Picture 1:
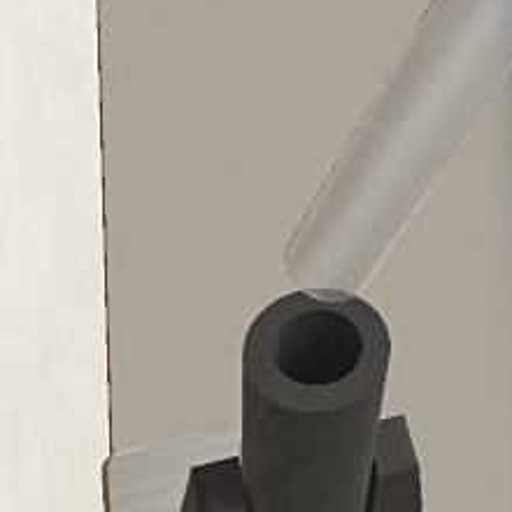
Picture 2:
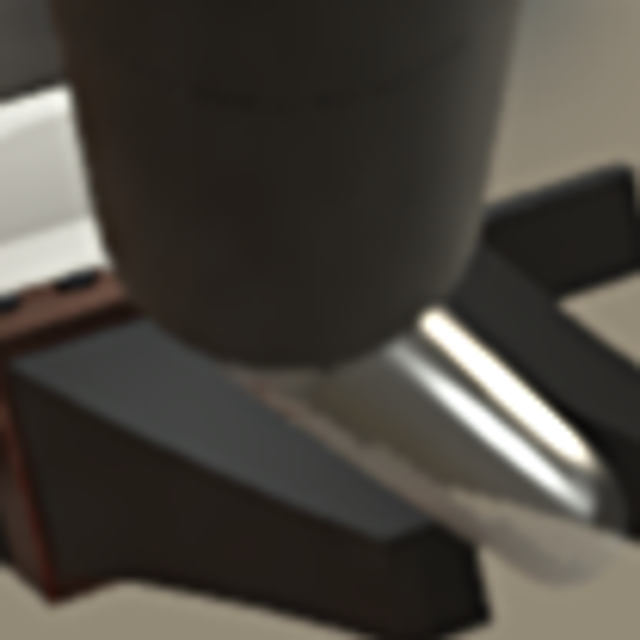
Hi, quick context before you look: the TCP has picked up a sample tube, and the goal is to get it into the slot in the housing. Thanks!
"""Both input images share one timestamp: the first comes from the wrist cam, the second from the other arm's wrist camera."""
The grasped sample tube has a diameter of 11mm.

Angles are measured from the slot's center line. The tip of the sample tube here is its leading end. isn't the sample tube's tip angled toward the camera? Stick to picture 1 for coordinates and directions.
yes
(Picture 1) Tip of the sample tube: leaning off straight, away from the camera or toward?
Toward
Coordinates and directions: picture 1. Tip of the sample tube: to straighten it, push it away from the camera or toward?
Away
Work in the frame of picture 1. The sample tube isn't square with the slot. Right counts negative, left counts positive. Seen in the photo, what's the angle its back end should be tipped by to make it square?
19°
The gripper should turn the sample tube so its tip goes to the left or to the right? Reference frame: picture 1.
So the tip goes to the right.
